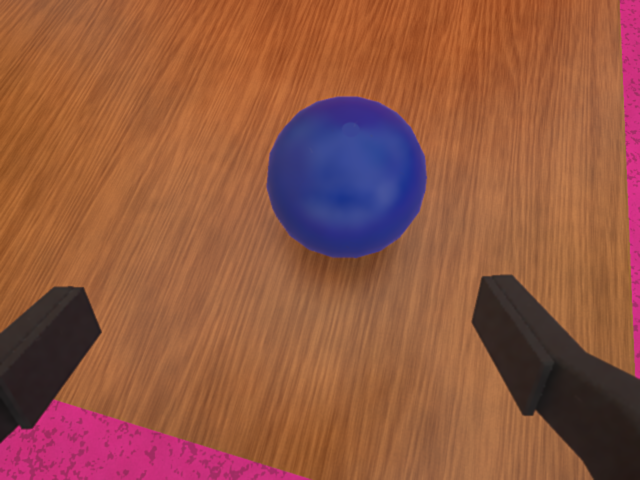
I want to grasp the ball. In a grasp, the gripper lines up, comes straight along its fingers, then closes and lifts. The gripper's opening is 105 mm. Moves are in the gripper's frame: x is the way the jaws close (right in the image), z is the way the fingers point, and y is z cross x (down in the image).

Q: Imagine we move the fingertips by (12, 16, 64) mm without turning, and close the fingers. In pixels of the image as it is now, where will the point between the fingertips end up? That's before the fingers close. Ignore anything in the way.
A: (324, 241)

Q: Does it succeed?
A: No

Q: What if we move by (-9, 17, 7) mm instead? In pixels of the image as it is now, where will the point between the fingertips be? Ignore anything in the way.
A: (262, 332)

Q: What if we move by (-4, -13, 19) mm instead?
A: (273, 232)
